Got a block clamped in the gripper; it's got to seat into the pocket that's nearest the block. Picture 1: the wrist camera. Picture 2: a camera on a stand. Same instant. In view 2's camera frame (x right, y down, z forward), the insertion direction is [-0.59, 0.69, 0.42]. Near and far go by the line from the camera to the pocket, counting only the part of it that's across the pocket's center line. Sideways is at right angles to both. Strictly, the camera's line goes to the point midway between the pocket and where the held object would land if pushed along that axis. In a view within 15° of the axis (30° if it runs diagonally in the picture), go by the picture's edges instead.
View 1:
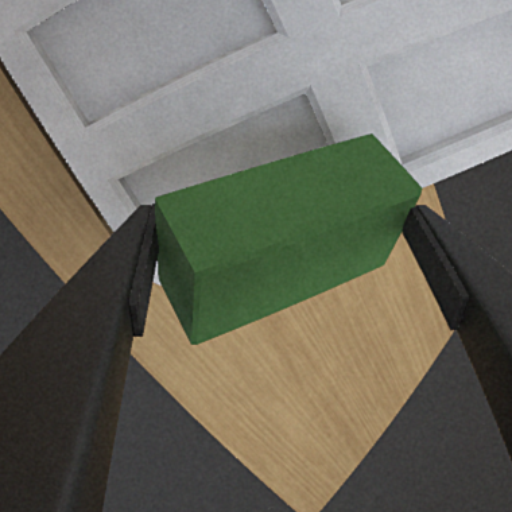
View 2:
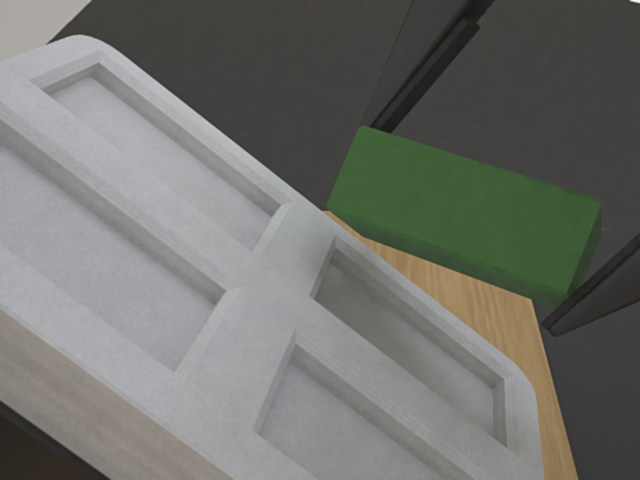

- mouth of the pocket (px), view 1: [233, 186]
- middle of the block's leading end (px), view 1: [264, 203]
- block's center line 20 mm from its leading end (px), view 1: [307, 266]
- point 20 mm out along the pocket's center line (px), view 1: [233, 222]
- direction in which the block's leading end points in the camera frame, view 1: [-0.44, -0.72, 0.54]
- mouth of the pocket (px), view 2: [421, 339]
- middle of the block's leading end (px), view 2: [449, 262]
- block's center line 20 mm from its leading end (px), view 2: [481, 183]
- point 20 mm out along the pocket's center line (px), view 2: [476, 285]
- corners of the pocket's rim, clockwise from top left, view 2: [340, 242], [509, 374], [513, 447], [317, 297]
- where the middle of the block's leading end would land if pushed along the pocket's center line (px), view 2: [392, 321]
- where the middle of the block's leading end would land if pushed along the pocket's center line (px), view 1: [259, 166]
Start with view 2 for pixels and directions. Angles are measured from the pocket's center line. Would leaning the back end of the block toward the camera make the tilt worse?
No
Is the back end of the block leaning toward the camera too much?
No
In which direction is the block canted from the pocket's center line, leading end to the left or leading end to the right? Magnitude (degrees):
right, 23 degrees
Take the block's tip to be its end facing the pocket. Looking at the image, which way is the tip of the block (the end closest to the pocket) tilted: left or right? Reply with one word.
right
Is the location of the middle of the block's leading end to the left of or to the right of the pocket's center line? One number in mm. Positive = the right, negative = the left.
-8.1
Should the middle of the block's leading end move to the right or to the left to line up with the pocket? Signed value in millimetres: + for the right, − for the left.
8.1
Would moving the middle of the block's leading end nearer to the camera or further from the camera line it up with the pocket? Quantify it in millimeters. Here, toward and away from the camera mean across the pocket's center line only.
further, 4.7 mm
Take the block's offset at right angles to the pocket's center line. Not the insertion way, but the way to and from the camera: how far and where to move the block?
4.7 mm farther from the camera
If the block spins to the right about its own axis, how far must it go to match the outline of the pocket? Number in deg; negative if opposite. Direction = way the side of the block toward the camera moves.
26
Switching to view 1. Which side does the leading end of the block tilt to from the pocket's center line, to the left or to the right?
left
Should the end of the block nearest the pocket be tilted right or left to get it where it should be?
right
